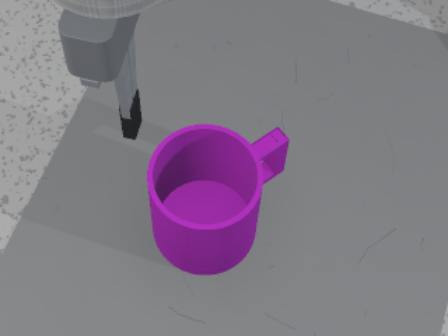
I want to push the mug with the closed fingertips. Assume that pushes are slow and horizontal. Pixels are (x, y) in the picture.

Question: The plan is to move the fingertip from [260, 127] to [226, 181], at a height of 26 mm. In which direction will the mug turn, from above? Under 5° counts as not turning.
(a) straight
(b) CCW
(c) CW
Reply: a
